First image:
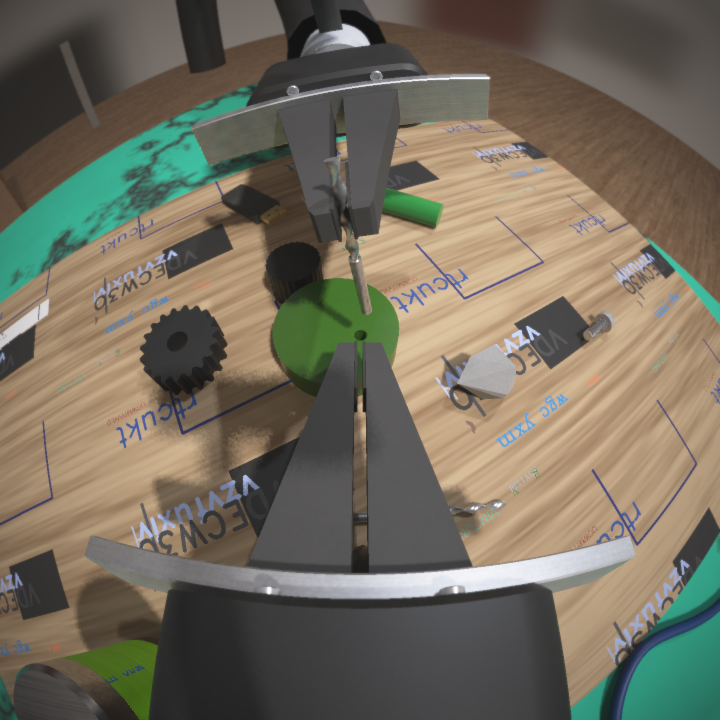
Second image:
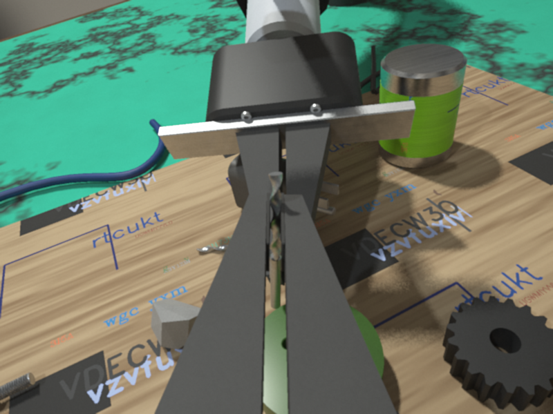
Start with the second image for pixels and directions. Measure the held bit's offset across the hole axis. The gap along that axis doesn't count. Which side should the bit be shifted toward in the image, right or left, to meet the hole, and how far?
Right, 1.4 mm
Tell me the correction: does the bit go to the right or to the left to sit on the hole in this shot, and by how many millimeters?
To the right, 1.4 millimeters
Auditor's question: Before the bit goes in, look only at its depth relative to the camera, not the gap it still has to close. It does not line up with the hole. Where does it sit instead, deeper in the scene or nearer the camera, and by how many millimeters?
Deeper in the scene, 4.1 mm
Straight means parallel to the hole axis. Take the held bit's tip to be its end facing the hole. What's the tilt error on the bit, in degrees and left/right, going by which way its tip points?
8° left
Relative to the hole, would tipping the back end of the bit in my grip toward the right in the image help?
No
